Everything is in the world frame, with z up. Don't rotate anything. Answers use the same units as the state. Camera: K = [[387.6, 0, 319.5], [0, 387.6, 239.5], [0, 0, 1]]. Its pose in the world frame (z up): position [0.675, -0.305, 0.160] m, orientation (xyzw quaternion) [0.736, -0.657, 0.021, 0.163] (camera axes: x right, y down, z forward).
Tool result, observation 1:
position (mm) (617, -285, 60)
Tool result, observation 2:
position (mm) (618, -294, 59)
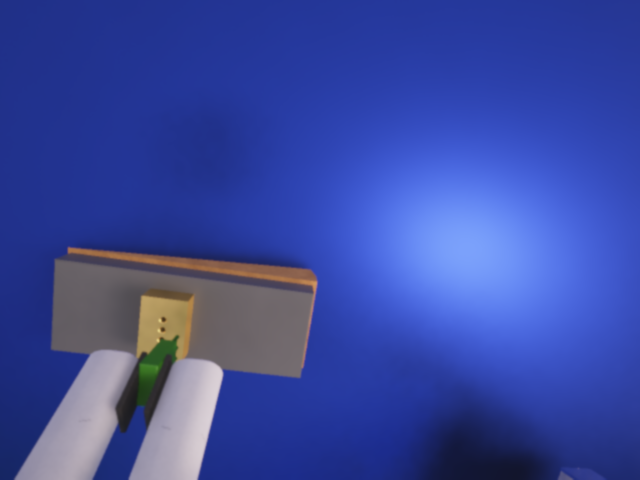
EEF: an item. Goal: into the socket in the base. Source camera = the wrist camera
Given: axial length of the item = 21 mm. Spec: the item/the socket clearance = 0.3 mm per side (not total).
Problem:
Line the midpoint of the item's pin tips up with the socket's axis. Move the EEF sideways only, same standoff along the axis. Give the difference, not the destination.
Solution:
(0, 7, -1)
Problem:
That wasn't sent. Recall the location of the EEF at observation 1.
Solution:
(617, -285, 60)
